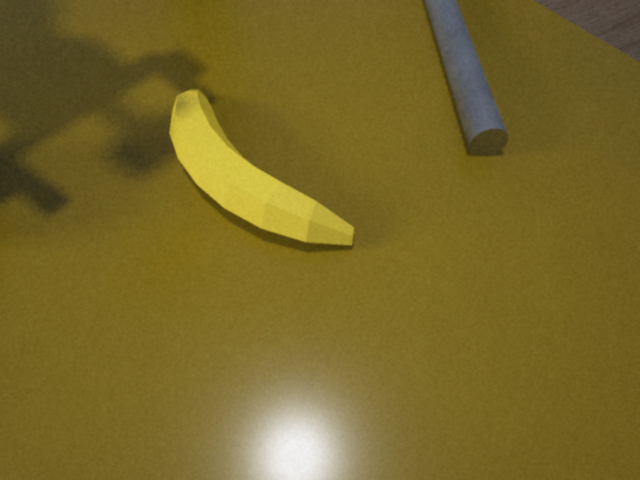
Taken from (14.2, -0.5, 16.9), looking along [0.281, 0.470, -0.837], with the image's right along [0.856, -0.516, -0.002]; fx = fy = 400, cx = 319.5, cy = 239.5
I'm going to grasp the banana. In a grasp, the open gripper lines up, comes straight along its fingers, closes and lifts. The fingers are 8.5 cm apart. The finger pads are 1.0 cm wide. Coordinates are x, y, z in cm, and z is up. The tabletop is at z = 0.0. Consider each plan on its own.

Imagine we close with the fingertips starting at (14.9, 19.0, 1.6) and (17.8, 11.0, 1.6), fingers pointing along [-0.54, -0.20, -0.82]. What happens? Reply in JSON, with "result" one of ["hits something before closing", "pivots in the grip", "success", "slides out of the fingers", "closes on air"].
{"result": "hits something before closing"}

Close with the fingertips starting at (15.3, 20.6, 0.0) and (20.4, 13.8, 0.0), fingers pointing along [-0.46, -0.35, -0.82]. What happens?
A finger hits the table on the way in.

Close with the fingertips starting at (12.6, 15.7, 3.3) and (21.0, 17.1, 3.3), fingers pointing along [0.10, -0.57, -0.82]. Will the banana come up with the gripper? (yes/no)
no
